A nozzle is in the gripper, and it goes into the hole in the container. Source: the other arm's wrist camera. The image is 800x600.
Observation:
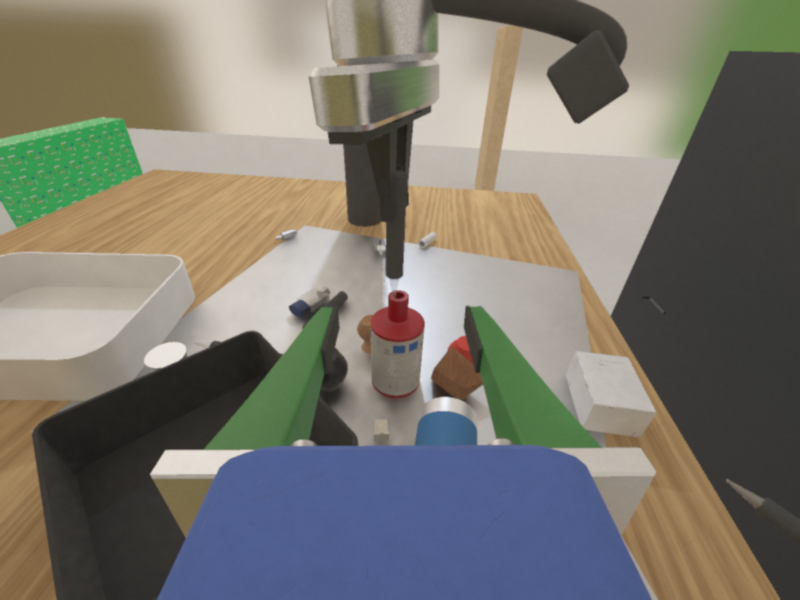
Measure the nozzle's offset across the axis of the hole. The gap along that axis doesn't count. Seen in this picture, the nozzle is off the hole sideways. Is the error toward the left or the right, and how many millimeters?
Toward the left, 3.8 mm
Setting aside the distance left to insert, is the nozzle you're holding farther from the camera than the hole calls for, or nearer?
Nearer
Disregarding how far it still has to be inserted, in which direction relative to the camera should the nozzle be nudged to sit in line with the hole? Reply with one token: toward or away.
away
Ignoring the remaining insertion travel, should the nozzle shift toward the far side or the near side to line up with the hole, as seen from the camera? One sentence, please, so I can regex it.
It should shift toward the far side.
